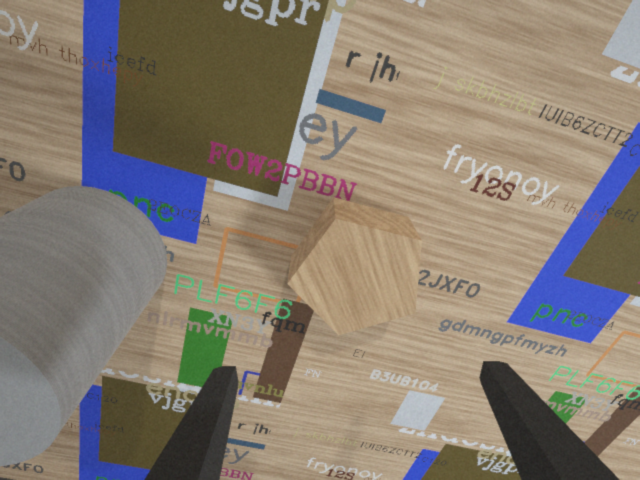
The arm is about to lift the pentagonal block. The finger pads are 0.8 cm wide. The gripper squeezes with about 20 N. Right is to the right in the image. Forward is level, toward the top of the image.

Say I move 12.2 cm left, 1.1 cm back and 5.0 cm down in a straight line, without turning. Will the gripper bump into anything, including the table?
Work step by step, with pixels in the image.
Path of the gripper's tip: (358, 371) to (61, 300)
Height above the table: 7.7 cm to 2.6 cm
After 4.5 cm, a finger hits the plastic cylinder at (54, 396).
Answer: Yes
